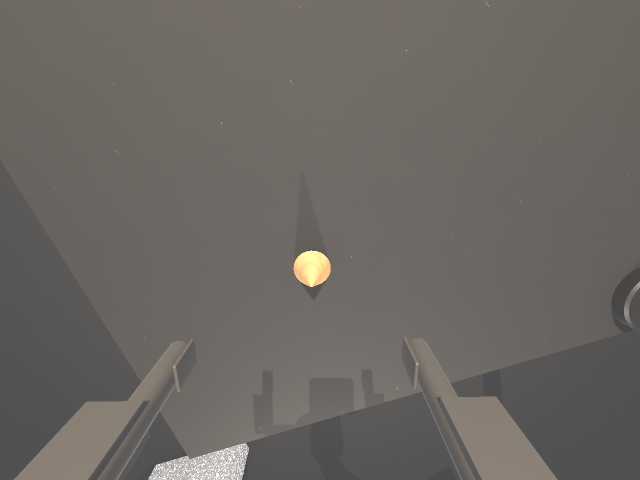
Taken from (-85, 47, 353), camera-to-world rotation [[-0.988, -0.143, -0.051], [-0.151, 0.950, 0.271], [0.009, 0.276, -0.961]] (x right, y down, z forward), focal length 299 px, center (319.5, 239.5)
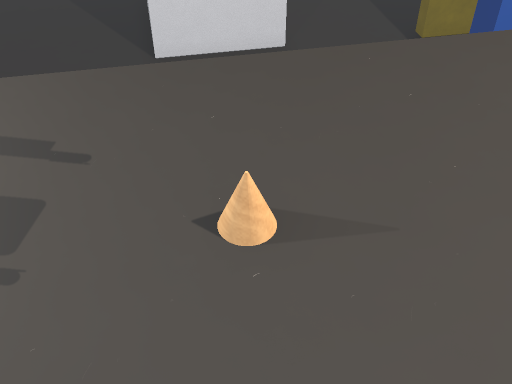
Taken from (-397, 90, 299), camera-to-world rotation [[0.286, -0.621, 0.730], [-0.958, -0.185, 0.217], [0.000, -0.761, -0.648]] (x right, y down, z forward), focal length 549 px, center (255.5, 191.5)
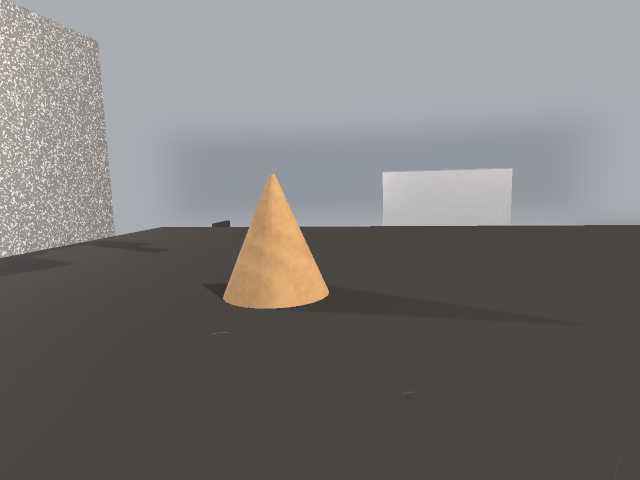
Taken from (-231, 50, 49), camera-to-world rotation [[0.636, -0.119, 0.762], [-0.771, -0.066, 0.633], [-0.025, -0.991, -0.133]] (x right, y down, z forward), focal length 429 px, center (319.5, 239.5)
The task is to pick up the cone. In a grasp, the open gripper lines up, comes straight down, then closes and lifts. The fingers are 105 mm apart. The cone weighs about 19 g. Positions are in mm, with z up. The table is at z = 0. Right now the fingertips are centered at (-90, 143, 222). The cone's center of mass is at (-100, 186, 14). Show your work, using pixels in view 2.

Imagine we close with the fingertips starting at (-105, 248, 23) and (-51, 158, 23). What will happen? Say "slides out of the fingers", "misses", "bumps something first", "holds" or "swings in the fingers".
Open fingertips: (168, 191) and (297, 170)
Their height above the table: 23 mm
Way in: clear.
Between the pads: nothing. They close 7 mm to the side of it.
Answer: misses
